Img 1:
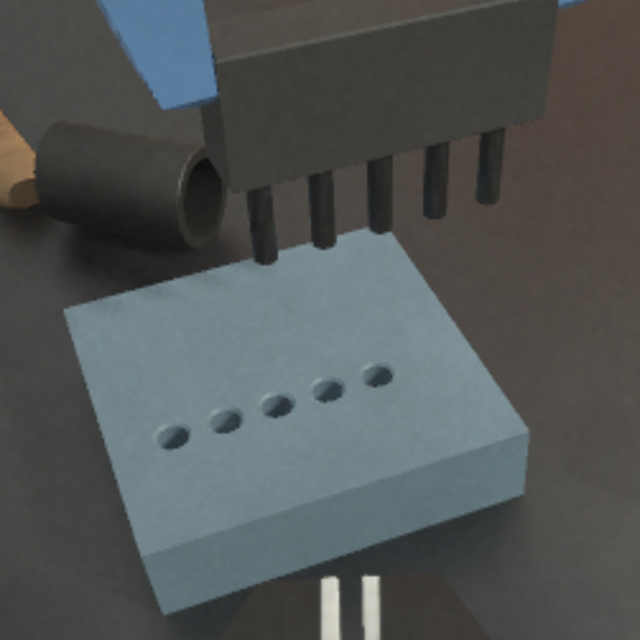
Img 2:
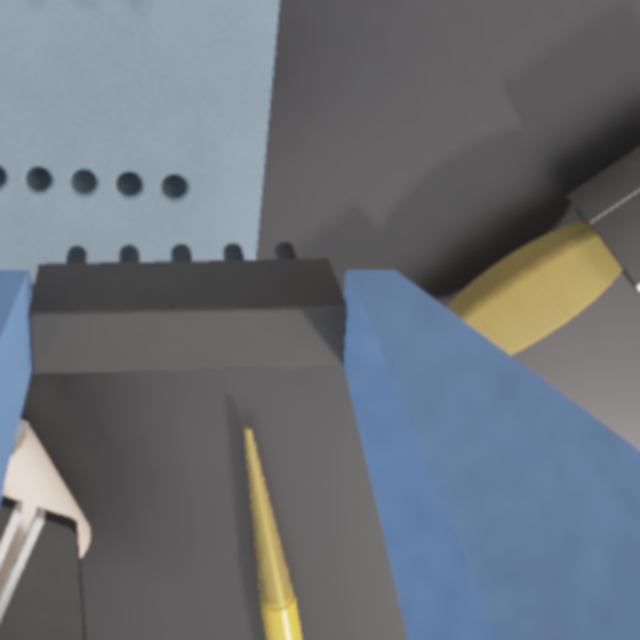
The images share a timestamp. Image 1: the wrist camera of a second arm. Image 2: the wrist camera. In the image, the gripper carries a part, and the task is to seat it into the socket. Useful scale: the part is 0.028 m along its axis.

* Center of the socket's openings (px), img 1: (276, 404)
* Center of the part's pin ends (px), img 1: (380, 227)
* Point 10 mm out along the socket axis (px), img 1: (267, 352)
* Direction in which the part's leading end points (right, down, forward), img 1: [0.00, 0.63, 0.78]
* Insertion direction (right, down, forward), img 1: [0.04, 0.61, 0.79]
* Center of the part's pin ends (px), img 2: (181, 252)
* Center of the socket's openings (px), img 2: (83, 182)
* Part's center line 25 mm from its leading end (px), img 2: (188, 331)
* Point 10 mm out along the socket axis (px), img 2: (78, 203)
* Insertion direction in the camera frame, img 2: [0.00, -0.38, 0.92]
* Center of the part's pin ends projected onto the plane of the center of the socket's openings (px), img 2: (182, 193)
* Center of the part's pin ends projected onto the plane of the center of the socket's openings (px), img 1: (388, 375)
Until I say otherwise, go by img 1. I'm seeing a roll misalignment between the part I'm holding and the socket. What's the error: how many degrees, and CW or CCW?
3.4° CCW
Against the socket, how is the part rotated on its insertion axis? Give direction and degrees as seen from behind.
Anticlockwise 3.4°
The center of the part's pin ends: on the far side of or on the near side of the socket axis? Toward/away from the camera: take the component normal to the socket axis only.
Far side
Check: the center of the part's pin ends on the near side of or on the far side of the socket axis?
Far side
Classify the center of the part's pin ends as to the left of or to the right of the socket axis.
Right
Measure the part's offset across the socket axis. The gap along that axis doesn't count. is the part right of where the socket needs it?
yes
